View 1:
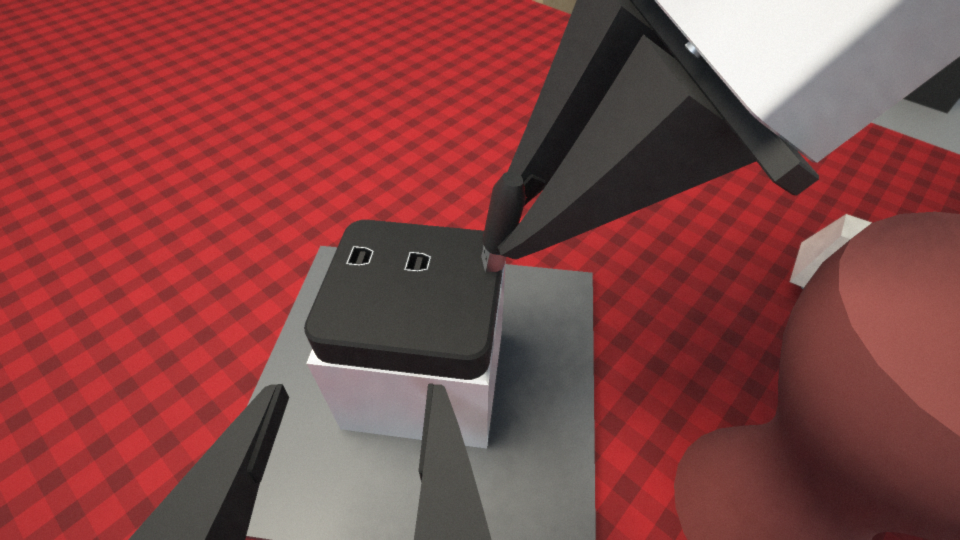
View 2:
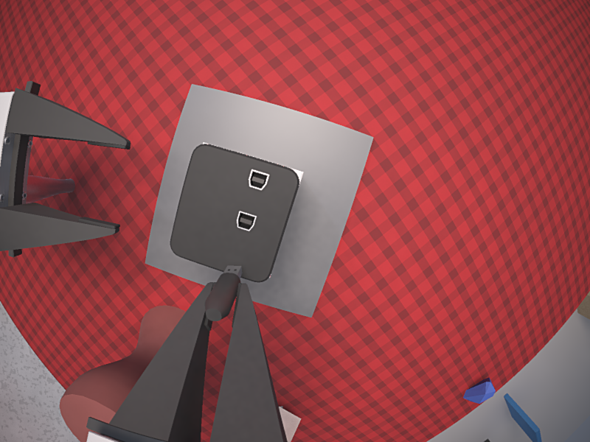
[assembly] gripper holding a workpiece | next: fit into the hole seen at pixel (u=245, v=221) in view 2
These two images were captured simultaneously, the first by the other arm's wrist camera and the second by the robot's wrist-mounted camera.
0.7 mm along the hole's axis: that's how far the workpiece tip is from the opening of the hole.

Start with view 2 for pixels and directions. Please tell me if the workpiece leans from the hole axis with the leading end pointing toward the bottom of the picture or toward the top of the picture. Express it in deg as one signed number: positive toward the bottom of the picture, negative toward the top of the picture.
-7
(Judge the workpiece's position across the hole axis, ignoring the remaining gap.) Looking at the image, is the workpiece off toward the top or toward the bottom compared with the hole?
It's off toward the bottom of the image.
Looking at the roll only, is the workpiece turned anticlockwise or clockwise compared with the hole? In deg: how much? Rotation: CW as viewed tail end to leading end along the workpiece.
19 degrees anticlockwise
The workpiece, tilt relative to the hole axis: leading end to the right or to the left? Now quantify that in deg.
3 degrees right
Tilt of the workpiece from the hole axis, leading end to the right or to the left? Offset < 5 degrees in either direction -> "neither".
neither
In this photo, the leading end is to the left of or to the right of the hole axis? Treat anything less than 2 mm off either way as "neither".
left
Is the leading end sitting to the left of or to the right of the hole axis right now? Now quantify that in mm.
6.9 mm left
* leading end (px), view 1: (492, 264)
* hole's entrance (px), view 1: (418, 261)
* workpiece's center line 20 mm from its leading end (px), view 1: (500, 228)
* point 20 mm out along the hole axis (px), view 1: (412, 225)
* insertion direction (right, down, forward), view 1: [0.00, 0.65, 0.76]
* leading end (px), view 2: (235, 271)
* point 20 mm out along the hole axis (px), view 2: (239, 227)
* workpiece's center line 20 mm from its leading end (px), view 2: (226, 288)
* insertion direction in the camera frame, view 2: [-0.01, -0.15, 0.99]
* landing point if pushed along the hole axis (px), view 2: (235, 271)
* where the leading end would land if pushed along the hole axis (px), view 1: (492, 265)
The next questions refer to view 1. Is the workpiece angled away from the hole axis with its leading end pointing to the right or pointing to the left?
left
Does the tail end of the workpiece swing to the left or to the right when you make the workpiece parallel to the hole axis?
left
